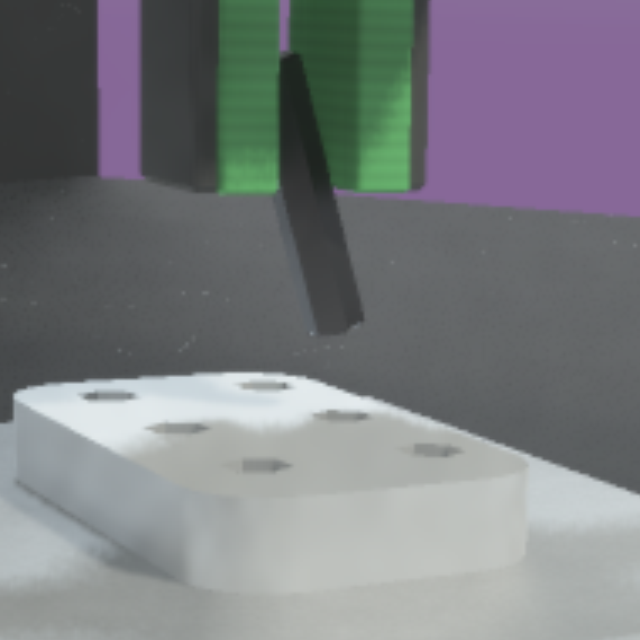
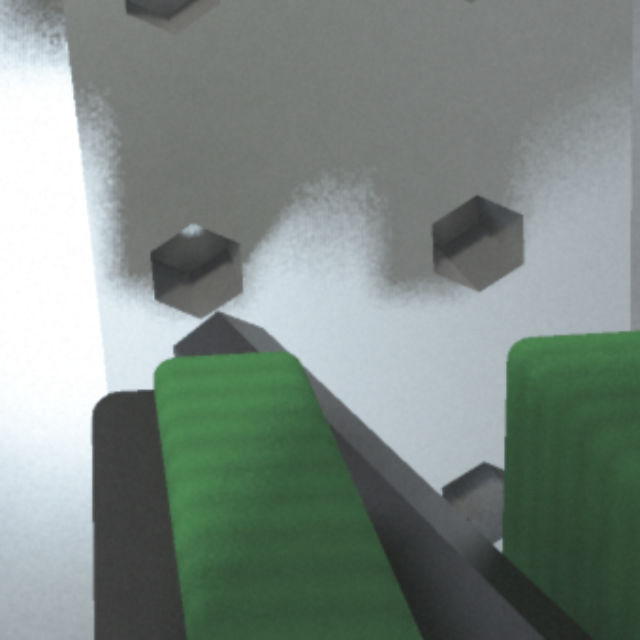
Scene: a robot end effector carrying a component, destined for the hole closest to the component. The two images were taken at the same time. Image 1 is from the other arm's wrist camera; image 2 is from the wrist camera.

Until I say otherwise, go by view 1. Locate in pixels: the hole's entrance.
(341, 415)
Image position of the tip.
(336, 328)
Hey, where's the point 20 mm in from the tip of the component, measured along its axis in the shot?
(301, 188)
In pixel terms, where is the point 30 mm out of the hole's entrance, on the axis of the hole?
(344, 196)
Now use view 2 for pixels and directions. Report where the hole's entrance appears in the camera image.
(197, 272)
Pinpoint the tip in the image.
(217, 359)
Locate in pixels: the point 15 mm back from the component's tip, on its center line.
(316, 471)
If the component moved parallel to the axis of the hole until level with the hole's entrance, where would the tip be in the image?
(199, 293)
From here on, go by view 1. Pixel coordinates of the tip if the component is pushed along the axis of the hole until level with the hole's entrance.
(335, 413)
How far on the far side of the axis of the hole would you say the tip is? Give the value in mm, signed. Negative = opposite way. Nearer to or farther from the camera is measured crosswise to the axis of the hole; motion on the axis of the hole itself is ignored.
1.8
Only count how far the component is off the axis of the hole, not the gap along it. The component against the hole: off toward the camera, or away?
away
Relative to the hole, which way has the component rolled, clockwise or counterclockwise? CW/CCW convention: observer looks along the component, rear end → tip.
Clockwise
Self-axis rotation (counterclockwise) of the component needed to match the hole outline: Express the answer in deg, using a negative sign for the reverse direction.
2.4
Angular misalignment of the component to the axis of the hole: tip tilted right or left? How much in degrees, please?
14.3° right
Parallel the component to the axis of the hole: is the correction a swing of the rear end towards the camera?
No
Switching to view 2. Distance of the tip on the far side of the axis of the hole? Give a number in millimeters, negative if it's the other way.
2.0
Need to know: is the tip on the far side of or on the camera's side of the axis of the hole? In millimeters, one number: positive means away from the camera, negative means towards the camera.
2.0
